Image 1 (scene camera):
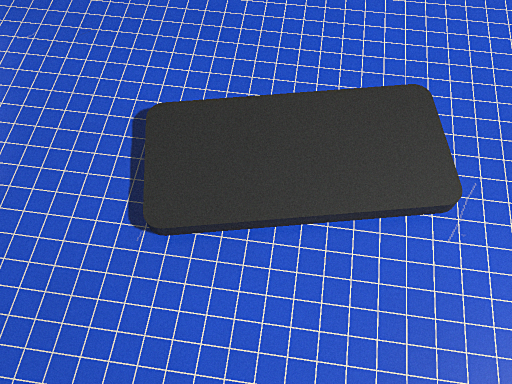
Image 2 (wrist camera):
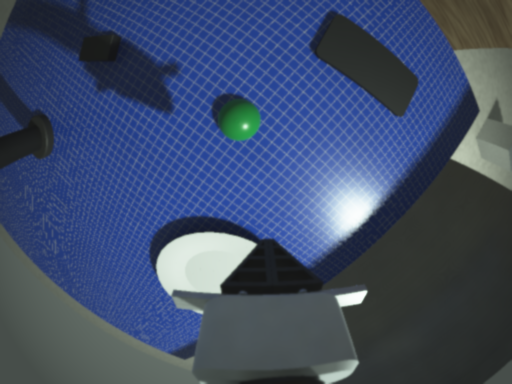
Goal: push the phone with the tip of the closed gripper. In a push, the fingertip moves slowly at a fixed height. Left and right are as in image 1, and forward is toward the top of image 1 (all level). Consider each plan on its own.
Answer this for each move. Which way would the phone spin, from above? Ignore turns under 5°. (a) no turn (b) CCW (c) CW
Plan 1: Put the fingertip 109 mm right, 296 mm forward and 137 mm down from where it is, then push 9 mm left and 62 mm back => c
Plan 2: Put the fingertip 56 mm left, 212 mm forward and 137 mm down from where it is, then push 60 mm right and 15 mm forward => a
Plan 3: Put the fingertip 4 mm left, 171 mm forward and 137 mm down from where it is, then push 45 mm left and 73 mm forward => c
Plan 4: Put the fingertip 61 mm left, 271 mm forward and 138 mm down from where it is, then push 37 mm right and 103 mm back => b
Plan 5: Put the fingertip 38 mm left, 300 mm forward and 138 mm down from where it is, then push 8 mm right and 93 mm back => b
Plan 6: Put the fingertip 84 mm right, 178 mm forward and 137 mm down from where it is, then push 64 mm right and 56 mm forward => b
